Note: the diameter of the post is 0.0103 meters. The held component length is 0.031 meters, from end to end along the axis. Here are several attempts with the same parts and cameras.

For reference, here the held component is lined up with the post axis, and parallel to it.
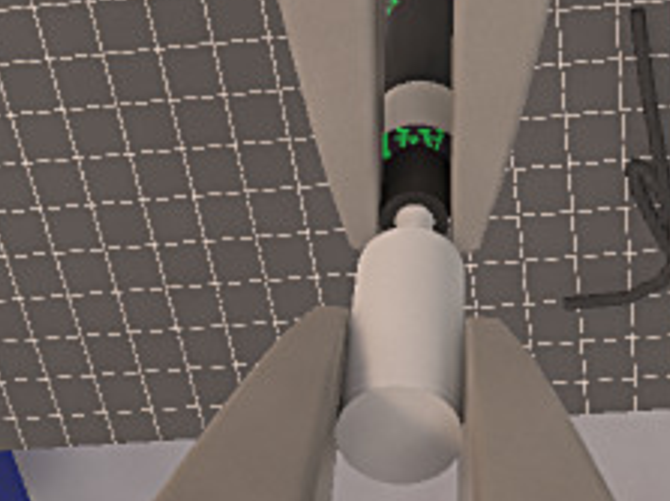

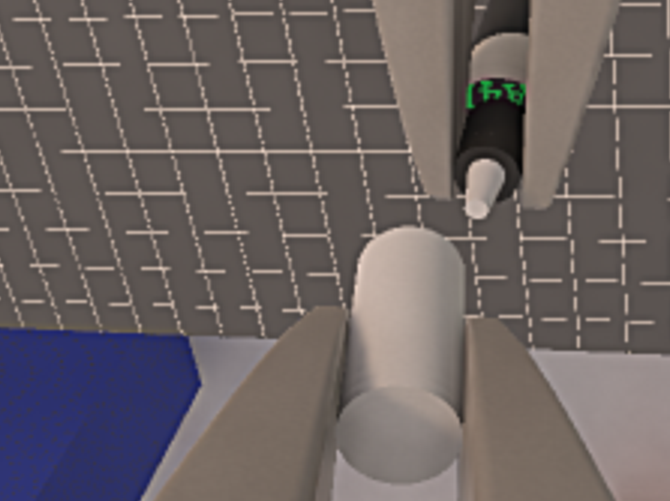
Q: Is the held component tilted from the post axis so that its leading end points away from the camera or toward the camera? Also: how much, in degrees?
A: Away, 6.3°
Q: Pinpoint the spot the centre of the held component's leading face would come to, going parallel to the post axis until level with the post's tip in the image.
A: [428, 220]

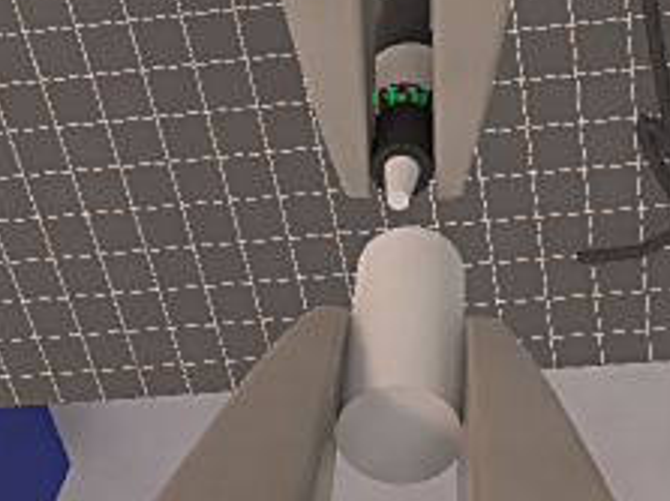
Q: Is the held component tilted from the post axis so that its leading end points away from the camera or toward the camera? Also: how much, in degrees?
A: Away, 1.8°
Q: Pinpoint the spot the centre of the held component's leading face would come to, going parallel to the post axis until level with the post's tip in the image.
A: [419, 178]

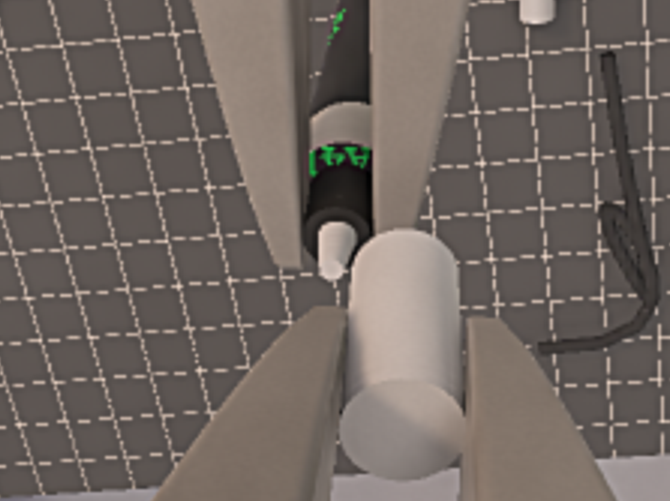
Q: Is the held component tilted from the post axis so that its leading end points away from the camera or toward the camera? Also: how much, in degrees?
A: Toward, 0.1°
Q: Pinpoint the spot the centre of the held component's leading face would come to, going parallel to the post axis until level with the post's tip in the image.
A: [405, 267]

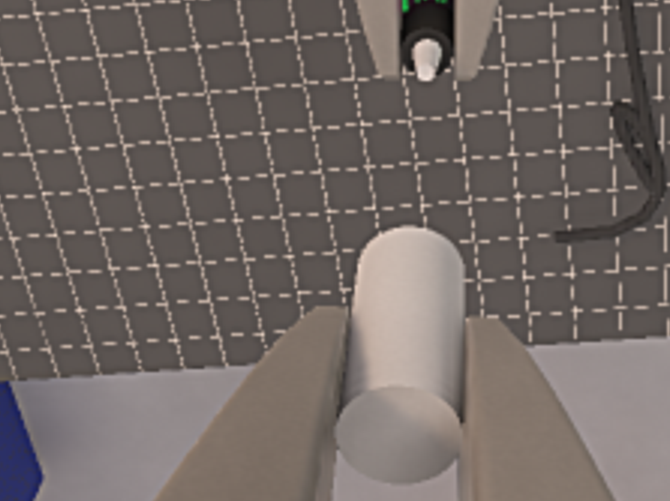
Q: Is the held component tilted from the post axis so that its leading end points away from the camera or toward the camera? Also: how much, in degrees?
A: 0.0°
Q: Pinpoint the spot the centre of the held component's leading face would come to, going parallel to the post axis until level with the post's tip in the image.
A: [426, 61]

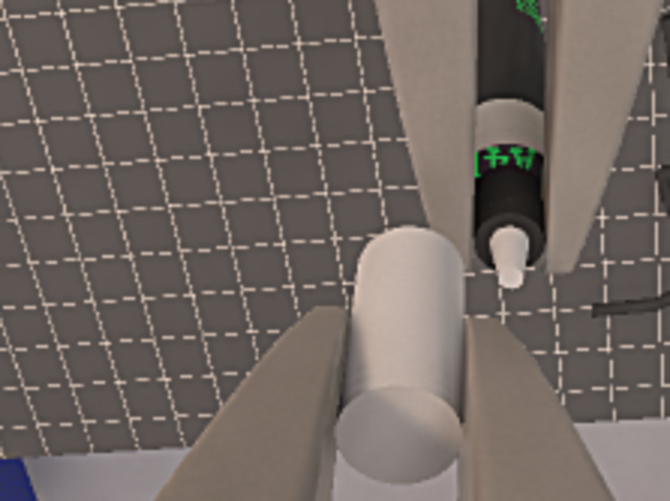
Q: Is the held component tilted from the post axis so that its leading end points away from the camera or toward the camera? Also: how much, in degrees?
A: 0.0°
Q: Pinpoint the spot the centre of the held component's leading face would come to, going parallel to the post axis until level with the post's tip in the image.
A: [411, 269]

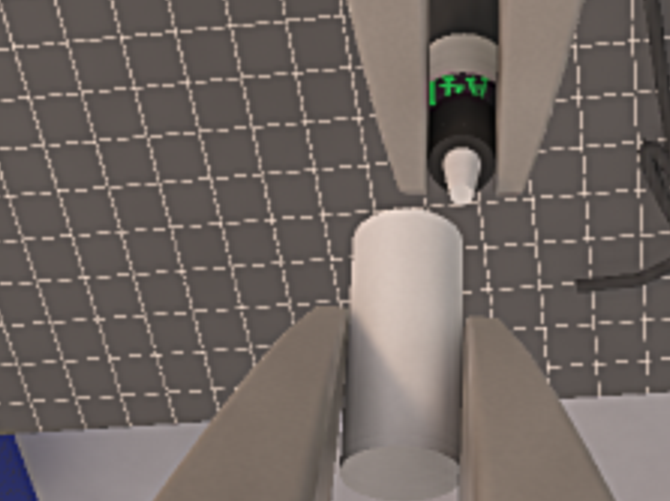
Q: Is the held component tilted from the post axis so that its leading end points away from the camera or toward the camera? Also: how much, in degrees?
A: Toward, 21.5°
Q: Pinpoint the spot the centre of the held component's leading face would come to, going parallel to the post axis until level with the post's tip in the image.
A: [412, 188]

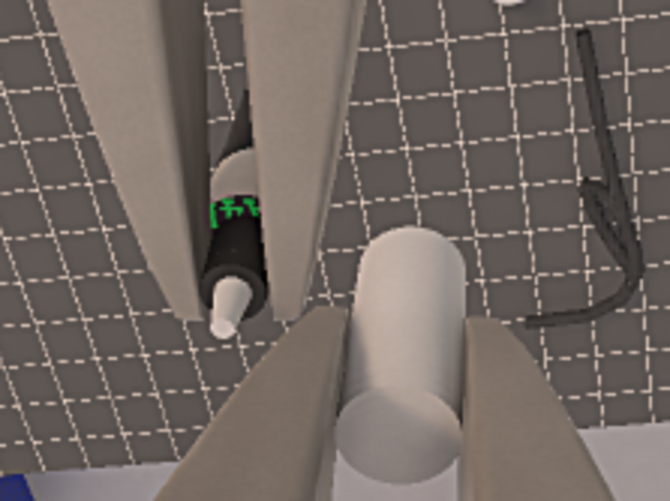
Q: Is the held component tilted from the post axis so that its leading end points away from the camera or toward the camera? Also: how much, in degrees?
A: 0.0°
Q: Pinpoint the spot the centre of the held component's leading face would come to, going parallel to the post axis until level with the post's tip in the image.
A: [412, 267]
